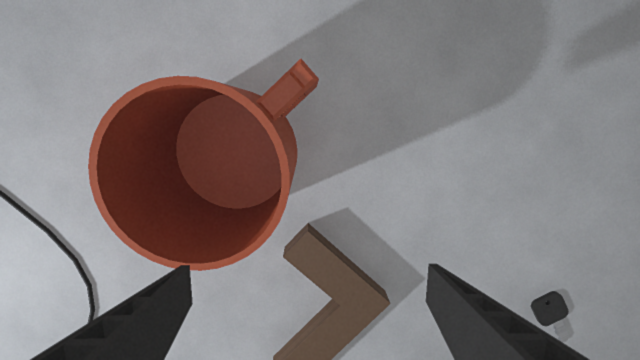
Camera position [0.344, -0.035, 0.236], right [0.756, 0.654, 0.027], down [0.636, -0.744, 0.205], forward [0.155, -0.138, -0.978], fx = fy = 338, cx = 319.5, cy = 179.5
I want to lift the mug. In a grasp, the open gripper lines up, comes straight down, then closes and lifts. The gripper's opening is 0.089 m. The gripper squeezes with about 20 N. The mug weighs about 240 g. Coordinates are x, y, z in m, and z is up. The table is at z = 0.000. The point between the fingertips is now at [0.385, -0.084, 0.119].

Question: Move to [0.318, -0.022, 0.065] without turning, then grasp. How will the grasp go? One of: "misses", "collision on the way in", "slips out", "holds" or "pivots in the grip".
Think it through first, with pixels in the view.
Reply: Open fingertips: [193, 51] and [380, 53]
Their height above the table: 0.065 m
Way in: clear.
The fingers overlap it by 0.014 m from their tips.
They meet a corner or a slope.
That's too steep for friction to hold.
Answer: slips out

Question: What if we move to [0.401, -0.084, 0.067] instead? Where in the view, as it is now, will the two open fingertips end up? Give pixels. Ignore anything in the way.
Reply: [249, 252] and [415, 251]

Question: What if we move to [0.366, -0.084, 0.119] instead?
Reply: [147, 253] and [389, 251]

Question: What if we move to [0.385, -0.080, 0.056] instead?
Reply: [235, 220] and [395, 220]
